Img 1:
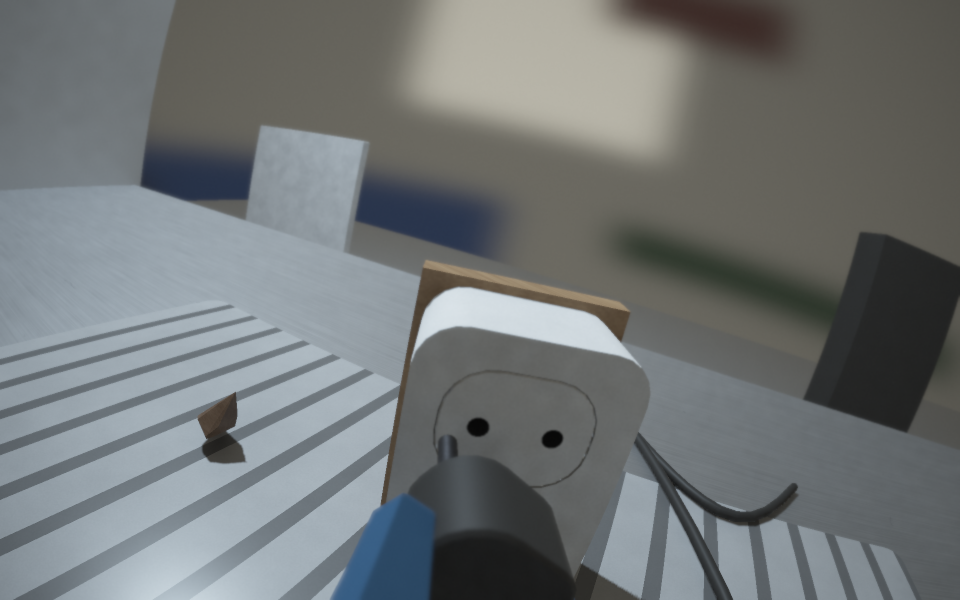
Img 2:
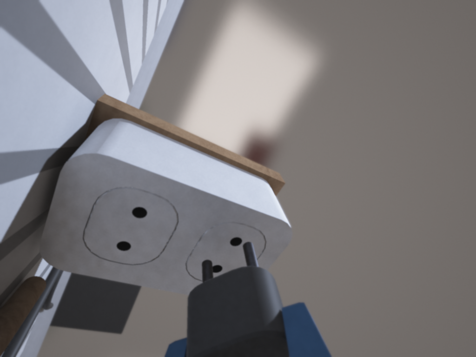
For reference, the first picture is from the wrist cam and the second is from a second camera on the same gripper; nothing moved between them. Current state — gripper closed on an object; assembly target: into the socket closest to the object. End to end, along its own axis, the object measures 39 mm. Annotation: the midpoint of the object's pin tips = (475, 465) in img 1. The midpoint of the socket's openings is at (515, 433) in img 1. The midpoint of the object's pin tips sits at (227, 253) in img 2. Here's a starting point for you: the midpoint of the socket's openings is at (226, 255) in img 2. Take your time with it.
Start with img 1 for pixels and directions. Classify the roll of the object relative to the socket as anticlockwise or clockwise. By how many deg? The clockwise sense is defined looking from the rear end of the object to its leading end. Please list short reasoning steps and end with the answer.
Across its leading end, its midline runs from (469, 470) to (482, 460)
Matched to the socket, that would run from (474, 472) to (477, 458)
So it's rolled about 35° clockwise
=> 35° clockwise

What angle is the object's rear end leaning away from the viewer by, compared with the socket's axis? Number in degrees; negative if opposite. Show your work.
Leading end at (475, 465)
30 mm back along its center line: (486, 556)
If it were straight, that would be at (480, 556)
The difference has a component of 1.4 px away from the viewer
At about 3.67 px/mm, that's 1.4 / 3.67 = 0.4 mm
Its rear end leans asin(0.4 / 30) = 1° that way, so its leading end points toward the viewer
=> 1

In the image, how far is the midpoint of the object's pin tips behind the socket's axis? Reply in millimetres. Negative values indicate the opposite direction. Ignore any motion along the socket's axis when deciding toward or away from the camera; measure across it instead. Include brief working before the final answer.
Img 1: leading end at (475, 465), socket at (515, 433)
Img 2: leading end at (227, 253), socket at (226, 255)
Let g be the gap along the axis, d the offset away from img 1's camera, and s the offset to the right in img 1
s ≈ -10.4 mm
In img 1 it looks 5.7 mm out along the axis: 0.53 g + 0.85 d + 0.07 s = 5.7
In img 2 it looks -0.8 mm out along the axis: 0.75 g - 0.18 d + 0.64 s = -0.8
Solving: g = 8.4 mm, d = 2.3 mm
=> 2.3

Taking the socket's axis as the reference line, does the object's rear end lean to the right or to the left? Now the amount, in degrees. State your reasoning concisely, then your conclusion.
Leading end at (475, 465)
30 mm back along its center line: (486, 556)
If it were straight, that would be at (480, 556)
The difference has a component of 6.0 px to the right
At about 5.48 px/mm, that's 6.0 / 5.48 = 1.1 mm
Its rear end leans asin(1.1 / 30) = 2° that way, so its leading end points to the left
=> 2° right

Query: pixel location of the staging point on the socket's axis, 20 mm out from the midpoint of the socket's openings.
(525, 481)

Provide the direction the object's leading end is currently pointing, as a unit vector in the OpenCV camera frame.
[-0.08, -0.27, 0.96]

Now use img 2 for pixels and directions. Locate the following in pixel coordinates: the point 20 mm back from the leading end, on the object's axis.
(233, 298)

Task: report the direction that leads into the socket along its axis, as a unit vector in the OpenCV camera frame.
[-0.16, -0.51, 0.84]

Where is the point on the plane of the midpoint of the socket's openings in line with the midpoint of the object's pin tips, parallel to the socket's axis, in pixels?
(224, 239)

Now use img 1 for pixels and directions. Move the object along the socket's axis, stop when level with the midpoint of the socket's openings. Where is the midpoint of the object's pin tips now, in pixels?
(475, 446)

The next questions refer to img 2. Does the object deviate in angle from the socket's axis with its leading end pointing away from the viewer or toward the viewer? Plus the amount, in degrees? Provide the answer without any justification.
2° toward

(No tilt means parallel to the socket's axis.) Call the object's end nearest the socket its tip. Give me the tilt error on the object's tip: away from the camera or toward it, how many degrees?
Toward the camera, 2°
